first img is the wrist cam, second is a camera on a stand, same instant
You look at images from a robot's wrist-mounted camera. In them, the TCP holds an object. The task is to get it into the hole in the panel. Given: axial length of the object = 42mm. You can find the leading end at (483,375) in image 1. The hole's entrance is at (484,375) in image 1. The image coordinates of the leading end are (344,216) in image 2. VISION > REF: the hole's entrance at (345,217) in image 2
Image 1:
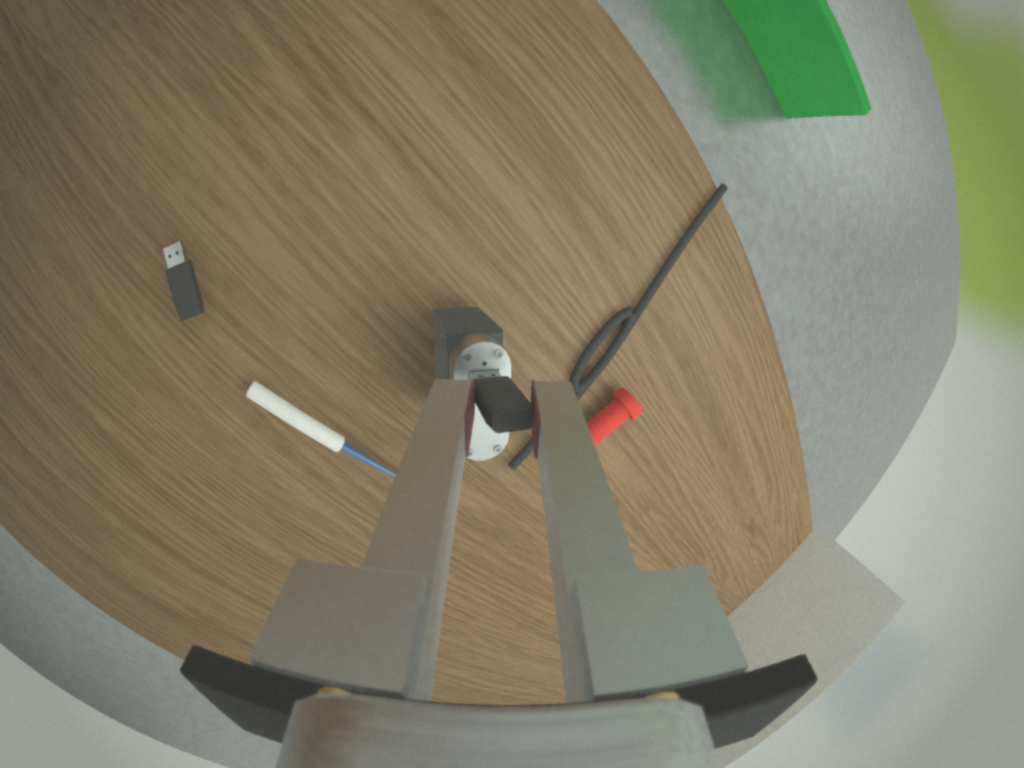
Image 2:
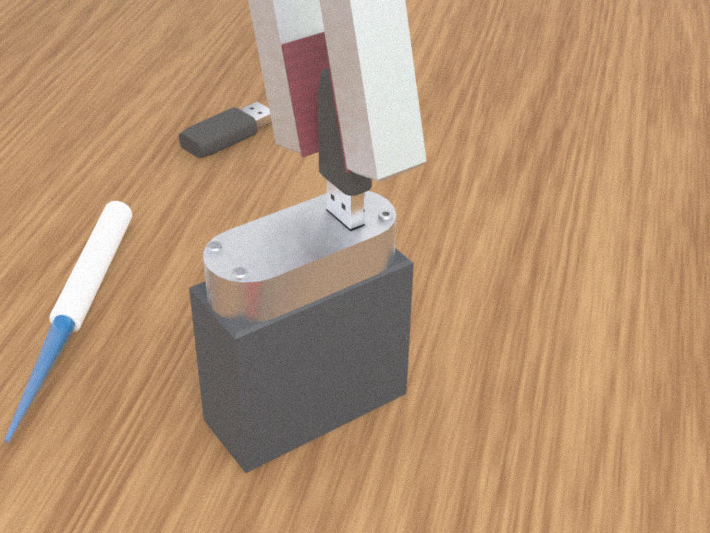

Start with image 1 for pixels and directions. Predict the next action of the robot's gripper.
It's lined up and straight, so guide it straight in.
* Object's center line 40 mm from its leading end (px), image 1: (512,418)
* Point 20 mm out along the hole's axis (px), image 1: (496,394)
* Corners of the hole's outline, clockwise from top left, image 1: (469,371), (498,368), (498,380), (469,382)
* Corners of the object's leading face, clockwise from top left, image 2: (326,208), (339,203), (363,224), (350,229)
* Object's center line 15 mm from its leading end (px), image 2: (345,170)
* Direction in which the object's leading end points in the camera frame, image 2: [-0.01, 0.79, 0.62]
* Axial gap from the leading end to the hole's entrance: 0.2 mm
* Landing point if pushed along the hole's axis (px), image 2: (344,216)
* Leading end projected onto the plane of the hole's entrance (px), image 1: (483,375)
